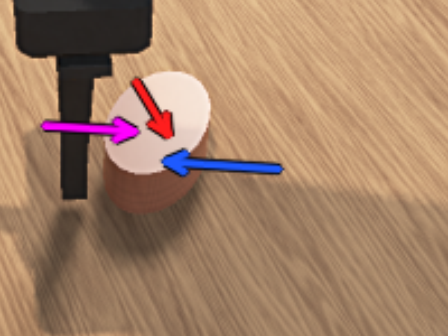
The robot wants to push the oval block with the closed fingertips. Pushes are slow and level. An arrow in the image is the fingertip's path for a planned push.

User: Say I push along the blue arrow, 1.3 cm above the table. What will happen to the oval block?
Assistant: It slides, and turns clockwise by about 25° (seen from above).
